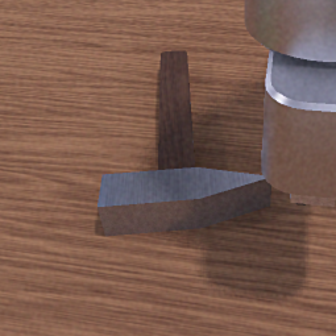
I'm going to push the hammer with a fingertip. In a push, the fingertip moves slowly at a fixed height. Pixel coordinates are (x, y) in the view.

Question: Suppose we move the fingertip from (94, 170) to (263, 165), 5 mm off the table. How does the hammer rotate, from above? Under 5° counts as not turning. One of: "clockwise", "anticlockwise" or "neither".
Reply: clockwise
